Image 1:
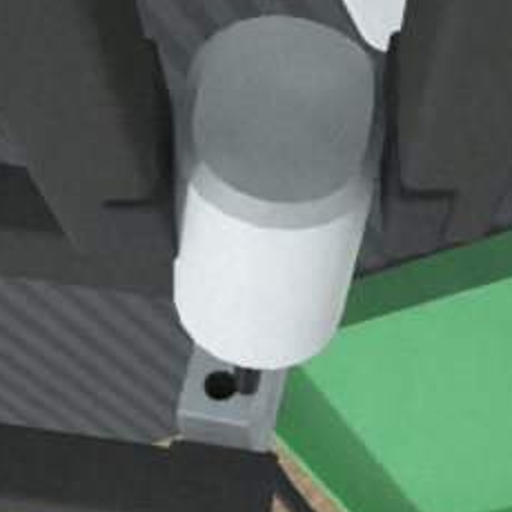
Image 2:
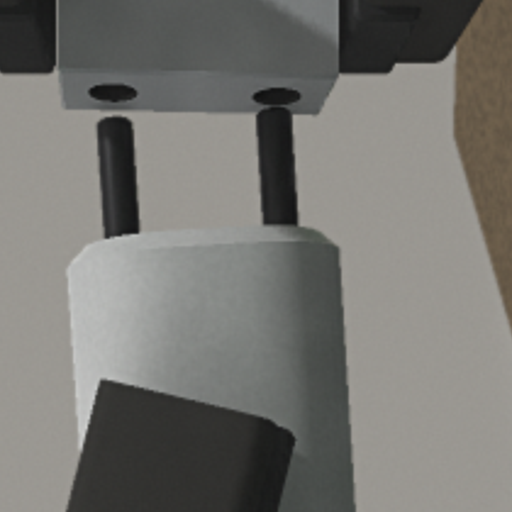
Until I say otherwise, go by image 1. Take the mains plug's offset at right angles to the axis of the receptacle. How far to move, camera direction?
1.0 mm away from the camera.

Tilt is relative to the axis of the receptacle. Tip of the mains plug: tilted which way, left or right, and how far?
6° to the left

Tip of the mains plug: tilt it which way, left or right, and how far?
6° to the right

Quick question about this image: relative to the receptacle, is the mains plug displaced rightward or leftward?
It's displaced rightward.

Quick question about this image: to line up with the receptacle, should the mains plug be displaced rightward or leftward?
It should be displaced leftward.

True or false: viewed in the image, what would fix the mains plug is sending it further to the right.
False

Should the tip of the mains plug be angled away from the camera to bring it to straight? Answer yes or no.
yes

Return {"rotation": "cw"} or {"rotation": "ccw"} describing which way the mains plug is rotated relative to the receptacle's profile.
{"rotation": "ccw"}

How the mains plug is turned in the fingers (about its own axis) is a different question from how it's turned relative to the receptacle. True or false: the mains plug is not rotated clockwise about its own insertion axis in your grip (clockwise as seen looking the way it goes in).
False
